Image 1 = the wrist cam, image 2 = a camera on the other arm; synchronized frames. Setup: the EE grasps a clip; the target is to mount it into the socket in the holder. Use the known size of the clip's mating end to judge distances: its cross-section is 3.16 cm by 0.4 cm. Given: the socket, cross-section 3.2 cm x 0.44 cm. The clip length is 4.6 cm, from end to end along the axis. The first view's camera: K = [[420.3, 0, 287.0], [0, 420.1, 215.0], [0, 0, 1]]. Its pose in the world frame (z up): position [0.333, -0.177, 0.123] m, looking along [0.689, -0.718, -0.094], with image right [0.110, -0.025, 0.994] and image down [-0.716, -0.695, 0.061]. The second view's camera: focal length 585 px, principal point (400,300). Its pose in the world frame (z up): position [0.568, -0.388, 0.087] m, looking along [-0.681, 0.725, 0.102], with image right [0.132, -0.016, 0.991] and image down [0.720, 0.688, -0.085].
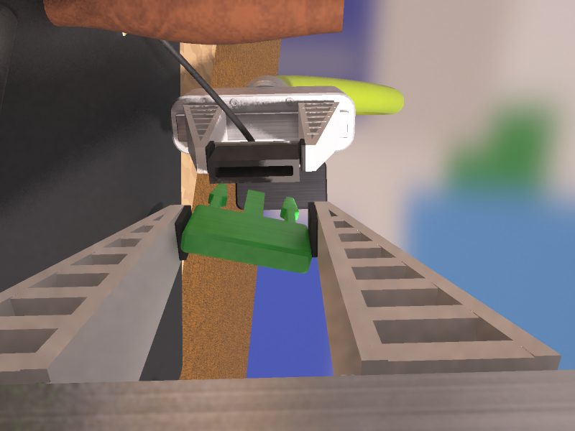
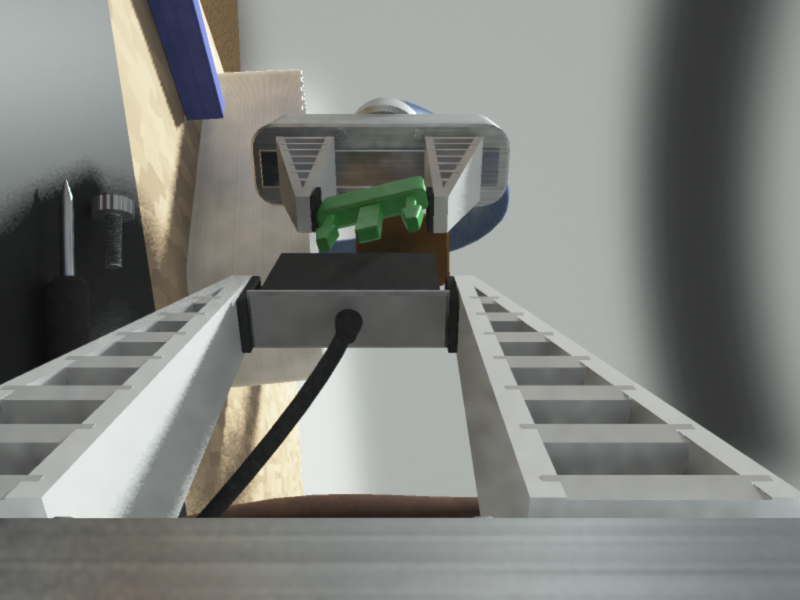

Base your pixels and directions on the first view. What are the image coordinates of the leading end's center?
(255,195)

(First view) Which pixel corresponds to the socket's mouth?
(254,171)

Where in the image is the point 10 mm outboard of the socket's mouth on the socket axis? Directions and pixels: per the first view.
(252,179)

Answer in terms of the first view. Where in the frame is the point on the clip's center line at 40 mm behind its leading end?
(248,243)

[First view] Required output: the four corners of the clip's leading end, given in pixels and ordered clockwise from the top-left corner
(218,183), (294,198), (291,207), (216,193)

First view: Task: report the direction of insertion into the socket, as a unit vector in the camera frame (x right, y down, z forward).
[-0.02, -0.38, 0.92]

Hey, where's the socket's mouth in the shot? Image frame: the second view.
(358,271)

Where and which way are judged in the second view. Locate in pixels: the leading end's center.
(367,235)

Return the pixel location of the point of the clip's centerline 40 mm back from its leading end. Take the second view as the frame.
(373,200)

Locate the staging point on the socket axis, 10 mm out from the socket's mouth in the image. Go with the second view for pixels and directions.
(360,258)

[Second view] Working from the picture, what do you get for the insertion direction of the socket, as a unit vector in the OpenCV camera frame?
[0.00, 0.39, -0.92]

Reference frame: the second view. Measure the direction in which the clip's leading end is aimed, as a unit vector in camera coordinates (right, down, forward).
[0.00, 0.39, -0.92]

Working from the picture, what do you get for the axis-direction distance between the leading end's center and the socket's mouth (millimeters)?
18.4 mm

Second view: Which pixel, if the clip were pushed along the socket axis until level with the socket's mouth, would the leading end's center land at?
(363,256)

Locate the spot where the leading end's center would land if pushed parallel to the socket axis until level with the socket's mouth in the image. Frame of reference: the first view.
(258,180)

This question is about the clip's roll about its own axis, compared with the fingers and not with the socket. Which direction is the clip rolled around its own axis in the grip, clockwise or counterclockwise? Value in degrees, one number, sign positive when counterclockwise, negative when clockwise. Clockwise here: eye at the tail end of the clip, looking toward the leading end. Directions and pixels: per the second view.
-13.3

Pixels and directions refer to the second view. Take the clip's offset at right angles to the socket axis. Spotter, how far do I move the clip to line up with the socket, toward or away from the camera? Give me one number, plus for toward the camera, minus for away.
-4.0 mm

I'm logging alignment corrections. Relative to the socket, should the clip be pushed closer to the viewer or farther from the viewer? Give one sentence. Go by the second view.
It should be pushed farther from the viewer.

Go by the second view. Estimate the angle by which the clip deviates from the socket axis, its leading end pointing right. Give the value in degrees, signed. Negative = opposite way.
0.0

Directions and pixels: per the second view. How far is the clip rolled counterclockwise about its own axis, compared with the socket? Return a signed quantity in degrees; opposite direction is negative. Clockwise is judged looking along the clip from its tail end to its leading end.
-13.3

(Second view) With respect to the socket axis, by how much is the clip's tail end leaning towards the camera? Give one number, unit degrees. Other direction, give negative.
0.0
